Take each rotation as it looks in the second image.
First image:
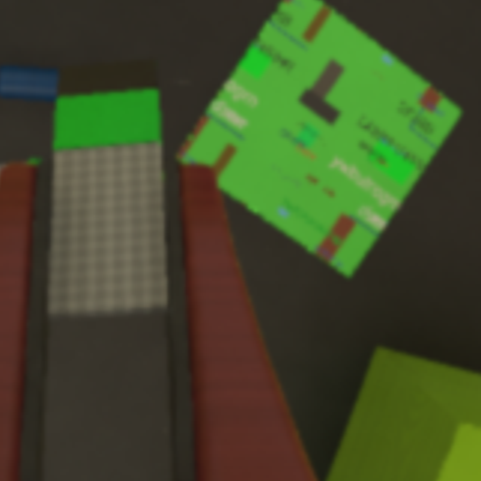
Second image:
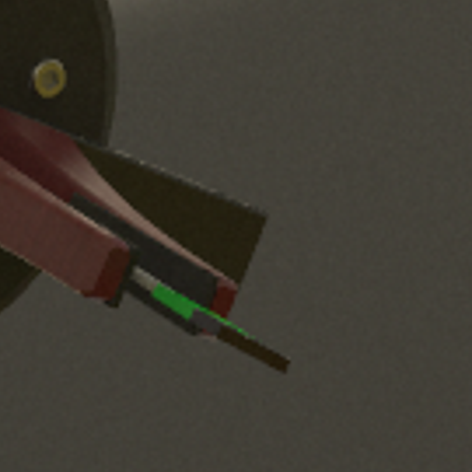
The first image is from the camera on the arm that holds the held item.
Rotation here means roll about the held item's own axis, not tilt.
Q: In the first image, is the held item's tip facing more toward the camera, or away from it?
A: away
